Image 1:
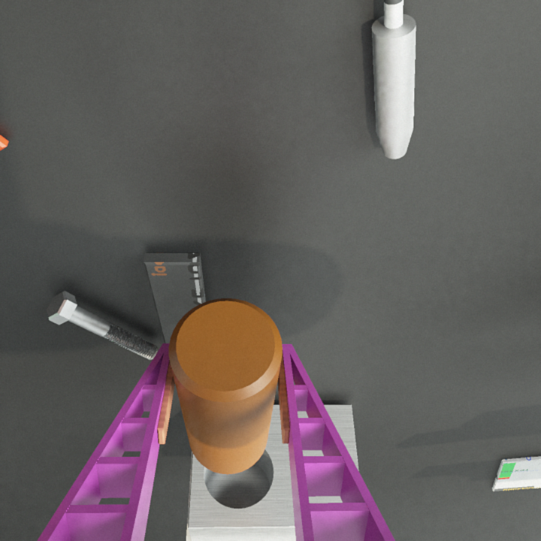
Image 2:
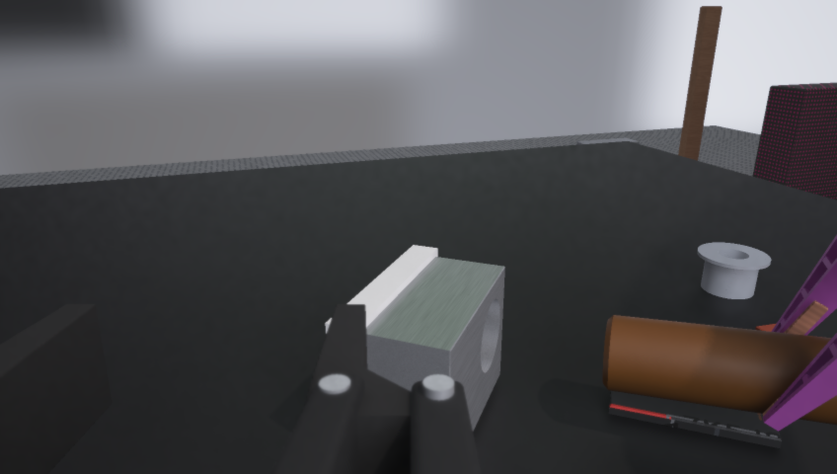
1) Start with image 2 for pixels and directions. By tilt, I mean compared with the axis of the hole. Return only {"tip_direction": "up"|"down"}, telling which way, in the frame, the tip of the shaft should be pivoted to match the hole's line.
{"tip_direction": "up"}
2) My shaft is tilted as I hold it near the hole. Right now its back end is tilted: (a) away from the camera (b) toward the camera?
b
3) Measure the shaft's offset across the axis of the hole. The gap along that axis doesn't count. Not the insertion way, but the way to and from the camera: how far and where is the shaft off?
3.6 mm too far from the camera
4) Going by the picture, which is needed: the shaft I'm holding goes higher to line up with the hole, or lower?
lower
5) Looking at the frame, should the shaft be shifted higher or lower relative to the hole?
Lower
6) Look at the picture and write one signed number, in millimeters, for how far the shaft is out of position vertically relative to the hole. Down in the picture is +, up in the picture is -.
-1.9 mm
